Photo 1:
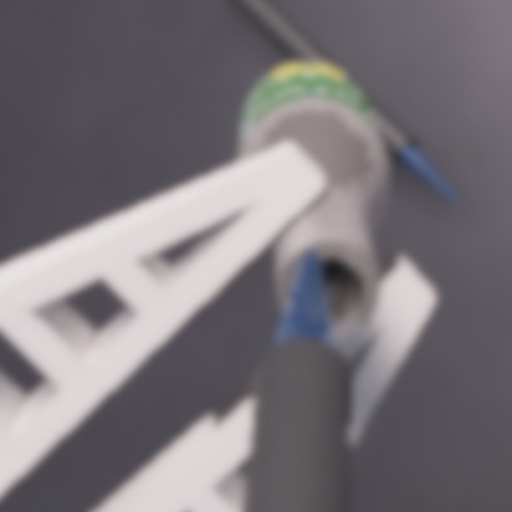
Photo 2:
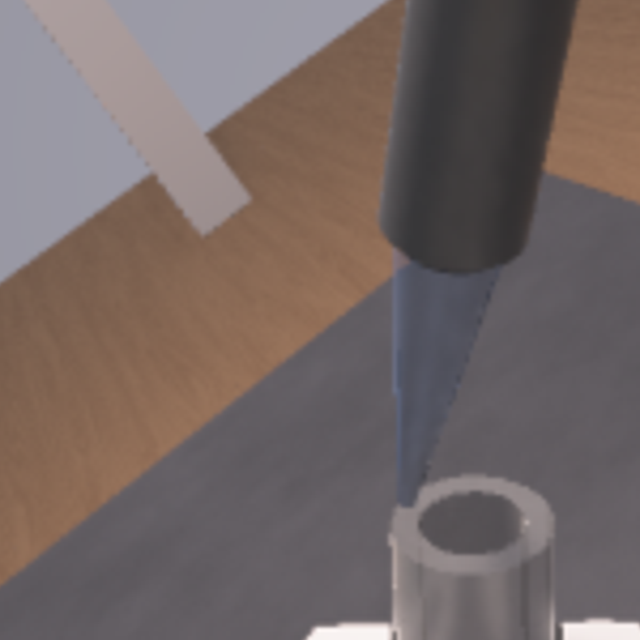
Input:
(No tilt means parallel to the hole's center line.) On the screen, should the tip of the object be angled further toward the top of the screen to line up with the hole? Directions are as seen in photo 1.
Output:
No
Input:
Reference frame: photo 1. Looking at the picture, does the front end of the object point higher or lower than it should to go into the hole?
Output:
higher
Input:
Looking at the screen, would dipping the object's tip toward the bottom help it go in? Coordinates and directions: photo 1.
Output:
Yes
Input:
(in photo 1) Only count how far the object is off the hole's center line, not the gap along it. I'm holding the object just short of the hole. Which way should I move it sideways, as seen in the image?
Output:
Right.
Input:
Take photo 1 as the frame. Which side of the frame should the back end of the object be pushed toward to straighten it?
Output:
Right
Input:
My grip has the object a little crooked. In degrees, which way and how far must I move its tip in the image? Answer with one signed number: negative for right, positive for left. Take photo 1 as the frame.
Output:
3°
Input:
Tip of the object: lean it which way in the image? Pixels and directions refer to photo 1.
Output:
Left
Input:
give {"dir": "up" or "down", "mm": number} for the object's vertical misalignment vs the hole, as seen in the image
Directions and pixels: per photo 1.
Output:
{"dir": "up", "mm": 3.7}
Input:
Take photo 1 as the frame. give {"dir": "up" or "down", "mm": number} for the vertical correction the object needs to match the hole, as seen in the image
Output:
{"dir": "down", "mm": 3.7}
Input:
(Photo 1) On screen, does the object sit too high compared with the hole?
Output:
Yes
